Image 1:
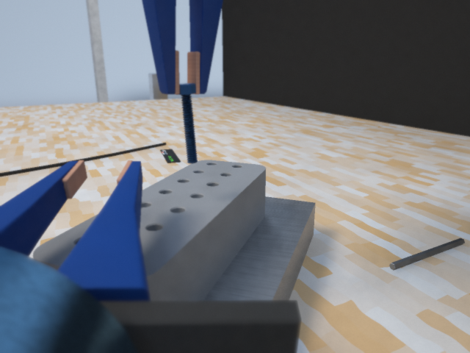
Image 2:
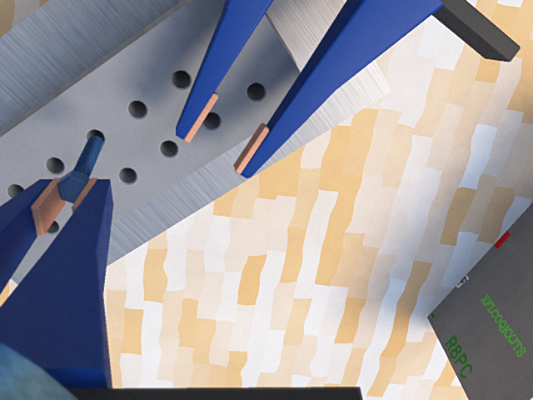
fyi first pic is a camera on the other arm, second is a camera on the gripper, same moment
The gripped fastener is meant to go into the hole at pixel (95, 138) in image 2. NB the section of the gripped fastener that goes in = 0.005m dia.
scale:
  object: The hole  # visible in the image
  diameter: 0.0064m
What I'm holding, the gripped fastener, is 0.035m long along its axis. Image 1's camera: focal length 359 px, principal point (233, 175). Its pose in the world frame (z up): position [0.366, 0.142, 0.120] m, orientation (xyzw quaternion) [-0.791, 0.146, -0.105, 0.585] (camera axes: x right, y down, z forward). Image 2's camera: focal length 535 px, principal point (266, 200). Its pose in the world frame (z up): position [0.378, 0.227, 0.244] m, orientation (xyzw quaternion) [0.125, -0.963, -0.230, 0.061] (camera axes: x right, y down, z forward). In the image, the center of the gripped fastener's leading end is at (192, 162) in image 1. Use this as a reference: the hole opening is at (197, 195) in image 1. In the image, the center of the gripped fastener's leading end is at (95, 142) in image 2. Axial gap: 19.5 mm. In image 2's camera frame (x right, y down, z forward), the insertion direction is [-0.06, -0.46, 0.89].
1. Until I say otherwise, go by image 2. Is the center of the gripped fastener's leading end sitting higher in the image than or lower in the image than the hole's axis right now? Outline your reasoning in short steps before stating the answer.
Leading end at (95, 142), hole at (95, 138)
Gap along the axis ≈ 19.5 mm
Pushed straight in, it lands at (107, 122)
Its miss has a component of 15.6 px toward the top of the picture
Scale that way ≈ 2.66 px/mm
Offset = 15.6 / 2.66 = 5.9 mm
So: higher

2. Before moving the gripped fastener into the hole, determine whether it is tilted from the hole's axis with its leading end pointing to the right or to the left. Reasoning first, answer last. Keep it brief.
Leading end at (95, 142)
30 mm back along its center line: (77, 182)
If it were straight, that would be at (71, 181)
The difference has a component of 5.6 px to the right
At about 3.68 px/mm, that's 5.6 / 3.68 = 1.5 mm
Its back end leans asin(1.5 / 30) = 3° that way, so its leading end points to the left
So: left

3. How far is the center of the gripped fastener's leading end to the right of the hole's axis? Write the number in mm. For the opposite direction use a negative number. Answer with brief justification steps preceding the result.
Leading end at (95, 142), hole at (95, 138)
Gap along the axis ≈ 19.5 mm
Pushed straight in, it lands at (107, 122)
Its miss has a component of 14.9 px to the right
Scale that way ≈ 2.81 px/mm
Offset = 14.9 / 2.81 = 5.3 mm
So: 5.3
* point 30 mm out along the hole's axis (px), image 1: (195, 136)
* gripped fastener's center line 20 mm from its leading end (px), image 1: (188, 119)
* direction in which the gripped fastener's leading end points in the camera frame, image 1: [0.05, 0.95, 0.31]
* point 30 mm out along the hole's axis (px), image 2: (73, 172)
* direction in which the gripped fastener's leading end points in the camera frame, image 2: [-0.11, -0.47, 0.88]
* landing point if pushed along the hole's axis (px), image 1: (194, 201)

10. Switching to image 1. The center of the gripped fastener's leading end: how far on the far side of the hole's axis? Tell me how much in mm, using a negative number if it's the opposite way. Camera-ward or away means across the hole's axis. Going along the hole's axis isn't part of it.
-7.7
